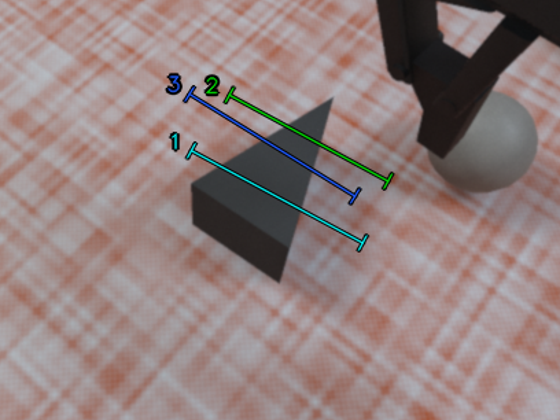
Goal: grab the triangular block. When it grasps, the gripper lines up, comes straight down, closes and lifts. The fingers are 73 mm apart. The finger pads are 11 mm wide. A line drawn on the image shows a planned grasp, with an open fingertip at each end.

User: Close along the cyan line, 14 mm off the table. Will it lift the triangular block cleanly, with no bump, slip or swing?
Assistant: Yes
